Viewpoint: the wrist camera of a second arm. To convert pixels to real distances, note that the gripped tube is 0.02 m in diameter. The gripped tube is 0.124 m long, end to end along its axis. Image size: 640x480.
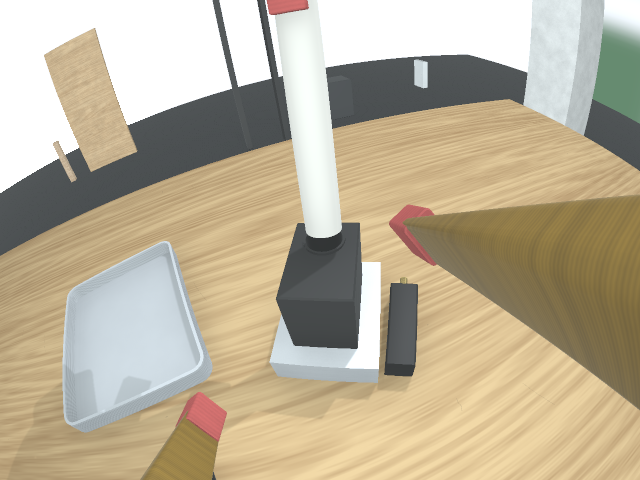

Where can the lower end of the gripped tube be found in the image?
[323, 228]
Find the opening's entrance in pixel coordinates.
[323, 238]
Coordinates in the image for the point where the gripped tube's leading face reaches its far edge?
[322, 220]
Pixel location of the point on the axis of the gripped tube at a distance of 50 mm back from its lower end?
[312, 139]
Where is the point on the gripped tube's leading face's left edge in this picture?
[305, 231]
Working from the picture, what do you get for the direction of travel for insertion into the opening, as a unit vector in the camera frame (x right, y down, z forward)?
[0.12, 0.74, 0.67]
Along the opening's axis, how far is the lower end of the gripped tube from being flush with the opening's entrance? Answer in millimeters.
11 mm
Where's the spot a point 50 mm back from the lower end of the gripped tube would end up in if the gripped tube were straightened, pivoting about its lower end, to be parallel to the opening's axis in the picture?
[311, 145]
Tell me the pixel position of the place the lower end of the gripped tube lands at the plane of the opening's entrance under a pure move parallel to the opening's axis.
[326, 243]
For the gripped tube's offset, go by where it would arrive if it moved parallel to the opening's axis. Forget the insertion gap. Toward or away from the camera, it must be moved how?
Away from the camera
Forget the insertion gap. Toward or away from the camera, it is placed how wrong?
Too much toward the camera
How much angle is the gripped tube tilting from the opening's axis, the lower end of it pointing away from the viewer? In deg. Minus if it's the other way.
-11
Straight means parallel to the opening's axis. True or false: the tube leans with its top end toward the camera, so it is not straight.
False
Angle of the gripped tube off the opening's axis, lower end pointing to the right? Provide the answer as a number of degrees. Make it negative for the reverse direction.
-1
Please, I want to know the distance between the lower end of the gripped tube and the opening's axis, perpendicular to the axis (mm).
4 mm
